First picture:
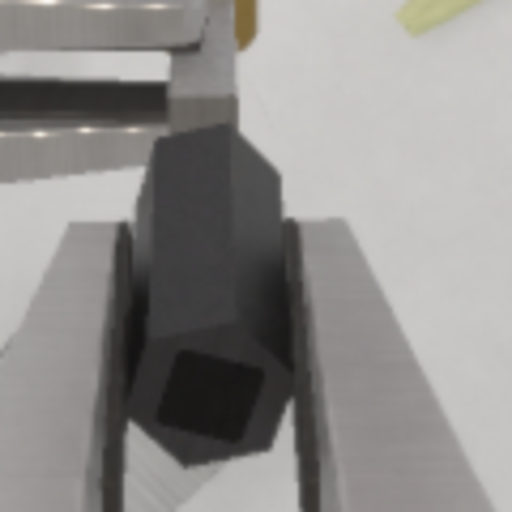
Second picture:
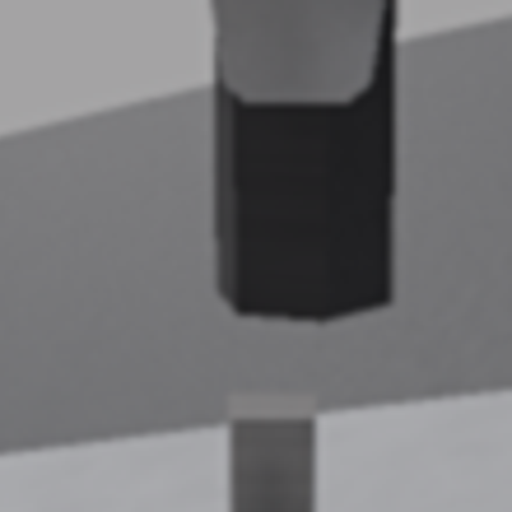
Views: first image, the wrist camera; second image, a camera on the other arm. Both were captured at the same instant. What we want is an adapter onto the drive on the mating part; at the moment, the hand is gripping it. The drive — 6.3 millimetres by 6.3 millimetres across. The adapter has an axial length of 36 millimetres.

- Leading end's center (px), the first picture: (207, 185)
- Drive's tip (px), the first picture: (203, 127)
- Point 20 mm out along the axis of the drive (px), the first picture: (204, 225)
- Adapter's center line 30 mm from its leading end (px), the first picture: (209, 356)
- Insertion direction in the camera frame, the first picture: [-0.02, -0.49, 0.87]
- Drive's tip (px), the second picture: (272, 405)
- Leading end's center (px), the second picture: (303, 300)
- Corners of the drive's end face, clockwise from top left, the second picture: (228, 392), (315, 392), (316, 419), (227, 419)
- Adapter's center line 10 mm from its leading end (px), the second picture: (303, 162)
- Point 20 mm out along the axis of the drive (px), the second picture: (272, 133)
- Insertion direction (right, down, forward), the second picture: [0.00, 0.92, 0.40]
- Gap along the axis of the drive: 0.0078 m
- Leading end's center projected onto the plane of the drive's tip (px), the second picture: (302, 404)
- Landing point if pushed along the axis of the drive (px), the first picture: (207, 149)
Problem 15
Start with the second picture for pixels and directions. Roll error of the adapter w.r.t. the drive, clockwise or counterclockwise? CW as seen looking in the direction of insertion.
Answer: Clockwise
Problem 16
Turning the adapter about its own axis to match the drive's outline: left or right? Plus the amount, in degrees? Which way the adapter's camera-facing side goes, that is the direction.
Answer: Right, 17 degrees
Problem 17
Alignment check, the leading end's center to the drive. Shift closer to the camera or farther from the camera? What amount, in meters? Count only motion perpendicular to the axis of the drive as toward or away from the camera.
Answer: Closer, 0.0003 m
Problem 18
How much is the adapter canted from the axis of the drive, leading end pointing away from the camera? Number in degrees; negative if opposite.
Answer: 0
